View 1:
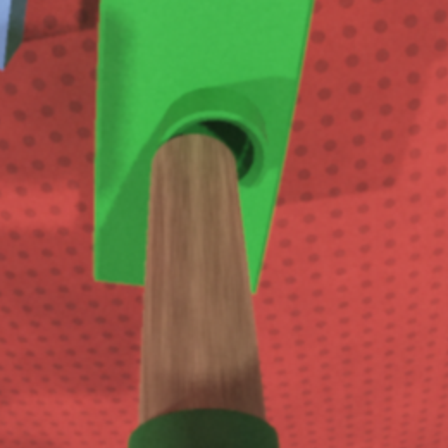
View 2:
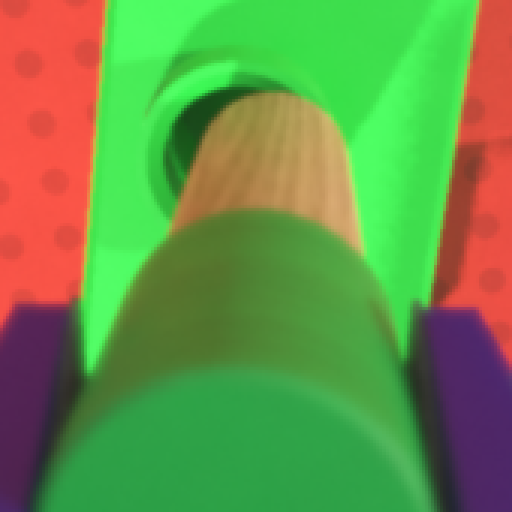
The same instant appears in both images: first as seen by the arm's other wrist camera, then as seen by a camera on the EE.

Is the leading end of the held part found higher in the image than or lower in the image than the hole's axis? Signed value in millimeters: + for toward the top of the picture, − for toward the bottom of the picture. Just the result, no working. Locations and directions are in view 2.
+0.2
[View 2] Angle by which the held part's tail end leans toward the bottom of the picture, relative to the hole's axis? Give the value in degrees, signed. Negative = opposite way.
-3
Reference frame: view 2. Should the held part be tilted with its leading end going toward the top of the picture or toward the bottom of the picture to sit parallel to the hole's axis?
up
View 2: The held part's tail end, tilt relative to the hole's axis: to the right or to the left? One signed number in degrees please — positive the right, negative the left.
-2
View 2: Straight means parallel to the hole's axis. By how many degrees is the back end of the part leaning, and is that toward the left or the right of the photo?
2°, toward the left.
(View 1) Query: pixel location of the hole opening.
[213, 160]
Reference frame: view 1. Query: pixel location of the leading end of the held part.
[193, 169]
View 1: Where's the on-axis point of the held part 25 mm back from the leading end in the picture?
[196, 249]
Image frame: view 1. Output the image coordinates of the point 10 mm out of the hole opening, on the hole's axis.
[213, 186]
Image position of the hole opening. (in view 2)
[237, 164]
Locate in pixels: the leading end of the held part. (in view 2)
[273, 168]
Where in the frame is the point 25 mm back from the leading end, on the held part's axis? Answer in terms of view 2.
[268, 217]
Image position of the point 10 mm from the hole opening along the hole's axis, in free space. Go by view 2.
[236, 185]
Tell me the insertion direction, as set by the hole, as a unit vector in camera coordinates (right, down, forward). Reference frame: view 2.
[0.00, -0.33, 0.95]
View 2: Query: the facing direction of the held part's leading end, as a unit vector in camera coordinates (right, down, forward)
[0.03, -0.27, 0.96]
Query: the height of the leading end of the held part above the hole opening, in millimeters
3.1 mm
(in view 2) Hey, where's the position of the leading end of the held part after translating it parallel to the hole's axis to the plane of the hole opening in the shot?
[273, 162]
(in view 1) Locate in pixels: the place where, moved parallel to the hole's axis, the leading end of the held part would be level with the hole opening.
[193, 161]
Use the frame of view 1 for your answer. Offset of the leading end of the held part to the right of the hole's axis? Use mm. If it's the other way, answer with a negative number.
-4.3
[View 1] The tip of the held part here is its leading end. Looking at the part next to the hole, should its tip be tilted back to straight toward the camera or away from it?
Its tip should be tilted back away from the camera.
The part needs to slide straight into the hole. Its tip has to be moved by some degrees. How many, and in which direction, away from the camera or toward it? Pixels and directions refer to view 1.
3 degrees, away from the camera.
